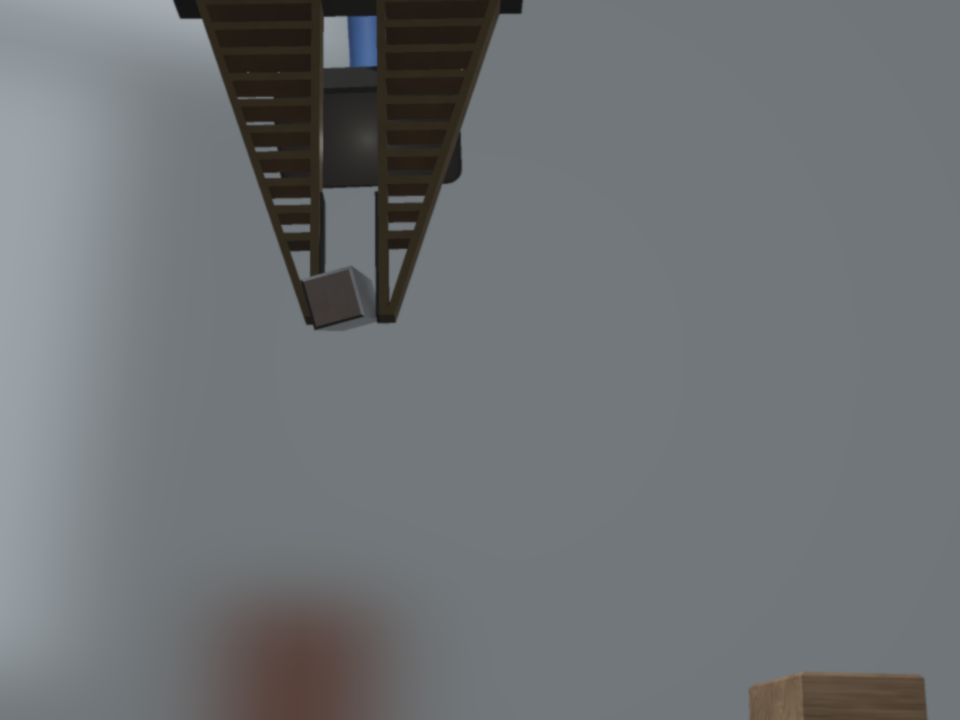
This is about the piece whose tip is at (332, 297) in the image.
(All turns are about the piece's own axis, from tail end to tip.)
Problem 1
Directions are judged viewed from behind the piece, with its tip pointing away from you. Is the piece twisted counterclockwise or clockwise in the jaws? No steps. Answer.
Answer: Clockwise

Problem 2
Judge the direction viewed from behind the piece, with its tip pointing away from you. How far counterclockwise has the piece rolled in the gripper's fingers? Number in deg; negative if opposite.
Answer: -14

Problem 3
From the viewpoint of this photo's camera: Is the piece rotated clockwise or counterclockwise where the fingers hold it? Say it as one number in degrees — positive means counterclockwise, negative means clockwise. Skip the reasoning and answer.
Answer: 14
